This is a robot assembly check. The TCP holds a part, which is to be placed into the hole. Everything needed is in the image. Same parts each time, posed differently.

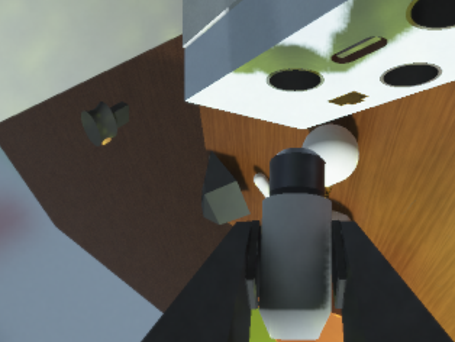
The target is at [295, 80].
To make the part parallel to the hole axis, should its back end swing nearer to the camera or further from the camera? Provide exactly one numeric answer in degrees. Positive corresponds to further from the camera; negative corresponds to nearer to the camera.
10

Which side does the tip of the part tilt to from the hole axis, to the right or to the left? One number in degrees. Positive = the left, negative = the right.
-1

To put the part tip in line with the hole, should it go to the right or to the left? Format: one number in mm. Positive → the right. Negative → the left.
-0.7

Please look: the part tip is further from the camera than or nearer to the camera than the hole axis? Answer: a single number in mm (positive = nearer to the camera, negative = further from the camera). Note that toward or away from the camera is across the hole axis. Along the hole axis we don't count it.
12.5
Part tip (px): [297, 155]
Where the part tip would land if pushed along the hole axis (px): [297, 63]

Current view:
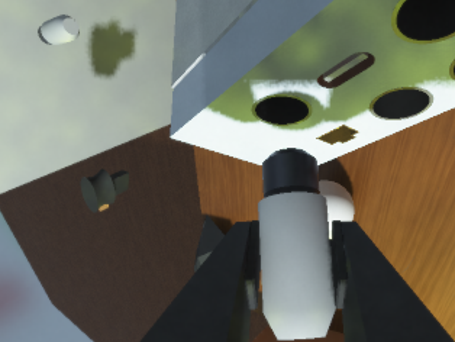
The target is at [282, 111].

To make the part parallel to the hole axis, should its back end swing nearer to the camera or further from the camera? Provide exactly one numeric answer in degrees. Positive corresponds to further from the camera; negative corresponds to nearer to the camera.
0

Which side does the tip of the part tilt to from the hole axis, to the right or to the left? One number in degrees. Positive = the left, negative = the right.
3

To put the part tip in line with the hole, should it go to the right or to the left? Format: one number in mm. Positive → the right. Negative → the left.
-2.1

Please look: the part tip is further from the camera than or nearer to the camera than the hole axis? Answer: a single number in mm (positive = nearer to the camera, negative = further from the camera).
4.5
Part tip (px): [289, 156]
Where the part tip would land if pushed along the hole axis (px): [289, 103]

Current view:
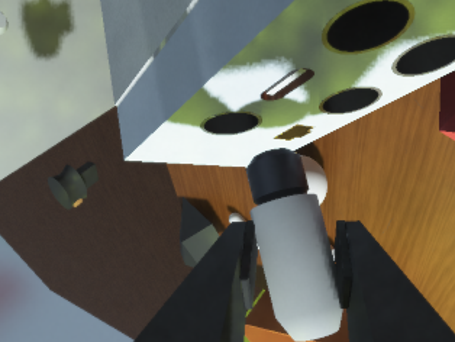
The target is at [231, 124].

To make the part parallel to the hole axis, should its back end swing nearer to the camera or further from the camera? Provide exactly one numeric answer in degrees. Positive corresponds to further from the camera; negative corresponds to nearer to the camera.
1

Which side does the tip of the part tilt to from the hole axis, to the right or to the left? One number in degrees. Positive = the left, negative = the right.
5

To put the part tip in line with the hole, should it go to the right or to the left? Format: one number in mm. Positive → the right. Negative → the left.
-9.8

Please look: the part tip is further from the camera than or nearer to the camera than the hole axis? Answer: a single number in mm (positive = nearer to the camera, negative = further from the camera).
7.5
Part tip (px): [271, 155]
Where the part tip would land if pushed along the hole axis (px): [264, 109]

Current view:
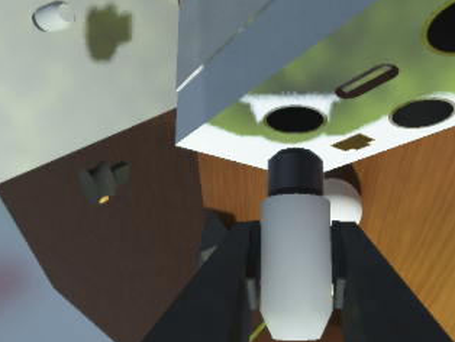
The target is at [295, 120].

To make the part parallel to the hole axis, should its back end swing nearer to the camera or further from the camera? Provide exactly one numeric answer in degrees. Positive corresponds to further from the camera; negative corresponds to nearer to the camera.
0

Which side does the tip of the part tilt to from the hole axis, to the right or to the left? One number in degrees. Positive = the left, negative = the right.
0

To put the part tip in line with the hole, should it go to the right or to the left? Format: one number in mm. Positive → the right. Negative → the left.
0.0

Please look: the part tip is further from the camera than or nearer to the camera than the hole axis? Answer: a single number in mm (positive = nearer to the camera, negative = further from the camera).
0.0
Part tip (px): [295, 154]
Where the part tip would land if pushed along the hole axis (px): [295, 120]

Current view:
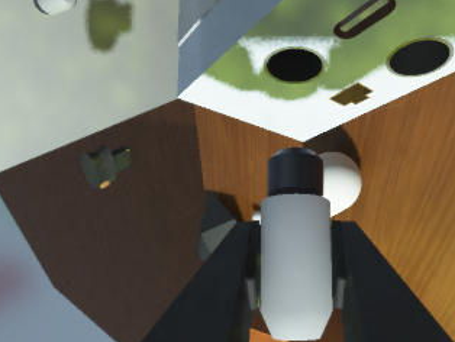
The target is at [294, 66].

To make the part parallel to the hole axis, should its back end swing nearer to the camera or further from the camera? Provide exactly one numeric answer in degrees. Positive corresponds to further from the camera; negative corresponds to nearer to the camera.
0

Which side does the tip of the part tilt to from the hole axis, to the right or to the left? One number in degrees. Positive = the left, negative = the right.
0

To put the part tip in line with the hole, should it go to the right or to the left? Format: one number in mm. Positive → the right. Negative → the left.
0.0

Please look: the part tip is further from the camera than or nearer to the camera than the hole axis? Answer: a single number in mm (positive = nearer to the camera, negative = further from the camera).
-0.3
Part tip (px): [295, 154]
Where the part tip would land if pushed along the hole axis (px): [294, 66]

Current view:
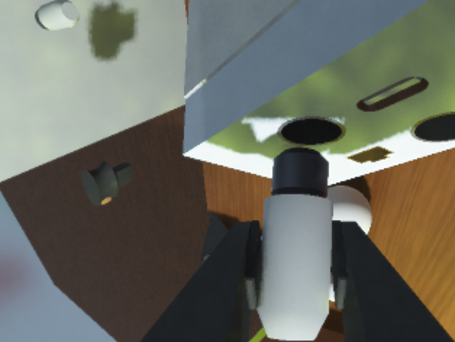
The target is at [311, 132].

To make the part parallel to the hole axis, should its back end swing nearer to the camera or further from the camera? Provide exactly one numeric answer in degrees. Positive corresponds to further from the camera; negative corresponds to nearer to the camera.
0

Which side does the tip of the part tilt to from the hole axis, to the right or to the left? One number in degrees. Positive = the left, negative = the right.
-3

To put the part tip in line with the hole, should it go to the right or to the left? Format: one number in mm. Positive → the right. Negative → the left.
2.7

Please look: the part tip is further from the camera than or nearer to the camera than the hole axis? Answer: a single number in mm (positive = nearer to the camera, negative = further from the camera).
-5.3
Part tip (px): [301, 154]
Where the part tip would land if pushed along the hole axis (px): [301, 140]

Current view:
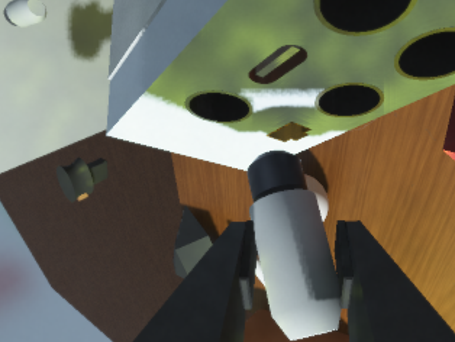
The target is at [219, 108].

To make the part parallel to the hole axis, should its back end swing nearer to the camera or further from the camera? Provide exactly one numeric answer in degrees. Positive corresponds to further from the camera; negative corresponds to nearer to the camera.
8

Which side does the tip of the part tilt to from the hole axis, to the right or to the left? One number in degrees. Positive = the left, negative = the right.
12

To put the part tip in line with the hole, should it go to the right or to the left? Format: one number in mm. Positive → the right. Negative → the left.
-14.9

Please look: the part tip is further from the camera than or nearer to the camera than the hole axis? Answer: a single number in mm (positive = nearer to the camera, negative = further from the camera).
-4.8
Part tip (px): [272, 159]
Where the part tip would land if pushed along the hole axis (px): [272, 119]

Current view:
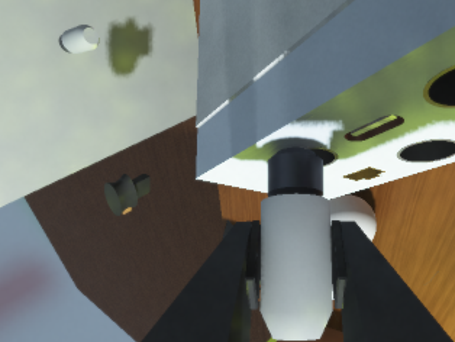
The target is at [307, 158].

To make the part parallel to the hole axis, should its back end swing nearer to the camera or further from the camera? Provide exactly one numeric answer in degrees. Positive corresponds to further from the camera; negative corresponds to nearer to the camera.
0

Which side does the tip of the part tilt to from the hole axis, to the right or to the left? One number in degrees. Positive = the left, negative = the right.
0

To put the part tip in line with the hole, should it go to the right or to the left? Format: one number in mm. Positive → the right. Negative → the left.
3.7

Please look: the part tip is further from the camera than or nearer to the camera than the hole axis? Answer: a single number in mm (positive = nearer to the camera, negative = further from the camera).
8.0
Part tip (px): [295, 154]
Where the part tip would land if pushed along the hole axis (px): [295, 148]
